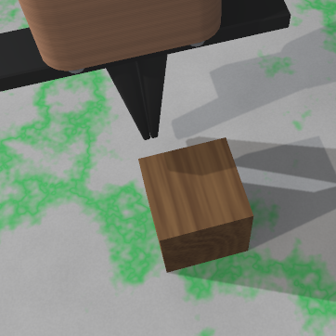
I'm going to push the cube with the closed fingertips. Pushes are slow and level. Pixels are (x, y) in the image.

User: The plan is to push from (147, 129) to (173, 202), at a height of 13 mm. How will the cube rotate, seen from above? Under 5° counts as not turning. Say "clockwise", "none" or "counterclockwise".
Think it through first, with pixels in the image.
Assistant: In the image, it goes mostly down.
The center of mass is at (195, 206).
The push's line passes left of the center of mass.
Pushing down, left of the center of mass, turns it counterclockwise.
Answer: counterclockwise
